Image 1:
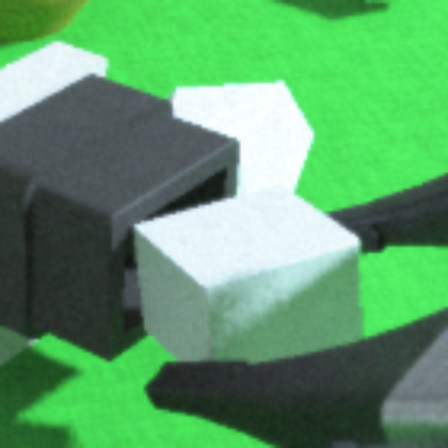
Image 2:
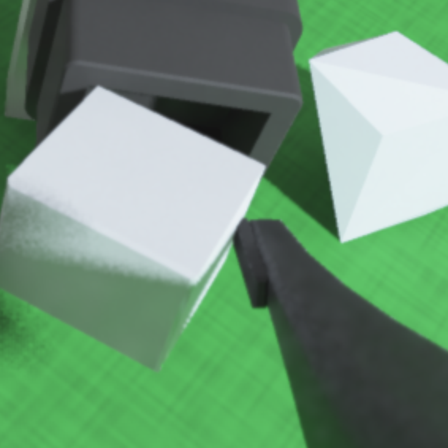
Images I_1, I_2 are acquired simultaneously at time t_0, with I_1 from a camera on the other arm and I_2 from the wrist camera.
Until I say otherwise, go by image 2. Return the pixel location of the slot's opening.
(163, 144)
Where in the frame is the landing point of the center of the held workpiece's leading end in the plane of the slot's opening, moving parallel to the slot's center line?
(161, 134)
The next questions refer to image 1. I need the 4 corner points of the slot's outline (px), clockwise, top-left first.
(125, 230), (227, 165), (220, 268), (122, 336)
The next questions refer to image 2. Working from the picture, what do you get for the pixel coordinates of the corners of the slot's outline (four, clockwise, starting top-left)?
(88, 85), (271, 112), (228, 195), (61, 173)
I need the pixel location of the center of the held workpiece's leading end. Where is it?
(164, 173)
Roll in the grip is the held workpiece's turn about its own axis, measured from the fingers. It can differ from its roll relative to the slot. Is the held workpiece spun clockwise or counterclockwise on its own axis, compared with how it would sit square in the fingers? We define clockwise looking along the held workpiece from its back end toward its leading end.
Clockwise
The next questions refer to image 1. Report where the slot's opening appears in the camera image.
(175, 250)
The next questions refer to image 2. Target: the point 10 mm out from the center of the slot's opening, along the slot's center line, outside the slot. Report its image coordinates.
(166, 200)
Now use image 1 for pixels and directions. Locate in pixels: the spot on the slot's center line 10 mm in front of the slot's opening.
(228, 272)
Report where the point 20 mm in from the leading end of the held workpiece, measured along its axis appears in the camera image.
(271, 305)
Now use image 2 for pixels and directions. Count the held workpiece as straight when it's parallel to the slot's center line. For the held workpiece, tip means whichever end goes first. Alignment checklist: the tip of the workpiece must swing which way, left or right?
left
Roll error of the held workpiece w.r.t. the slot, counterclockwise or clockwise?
Counterclockwise
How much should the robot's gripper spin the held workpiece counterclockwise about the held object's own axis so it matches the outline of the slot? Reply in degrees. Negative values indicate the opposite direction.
-2
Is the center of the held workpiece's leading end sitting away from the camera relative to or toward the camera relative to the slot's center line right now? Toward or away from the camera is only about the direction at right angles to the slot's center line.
Toward
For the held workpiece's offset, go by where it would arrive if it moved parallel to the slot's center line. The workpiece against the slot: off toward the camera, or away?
toward the camera
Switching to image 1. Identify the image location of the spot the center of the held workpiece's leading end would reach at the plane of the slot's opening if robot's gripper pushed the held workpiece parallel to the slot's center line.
(173, 240)
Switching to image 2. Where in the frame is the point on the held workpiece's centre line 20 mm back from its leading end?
(100, 258)
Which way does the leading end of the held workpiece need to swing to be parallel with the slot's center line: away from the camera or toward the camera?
Toward
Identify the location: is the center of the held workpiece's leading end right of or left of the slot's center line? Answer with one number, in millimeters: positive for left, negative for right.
+0.1
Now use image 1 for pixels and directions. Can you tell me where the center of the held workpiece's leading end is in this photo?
(210, 256)
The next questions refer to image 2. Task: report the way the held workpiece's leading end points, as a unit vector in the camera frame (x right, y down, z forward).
[0.43, -0.51, 0.74]
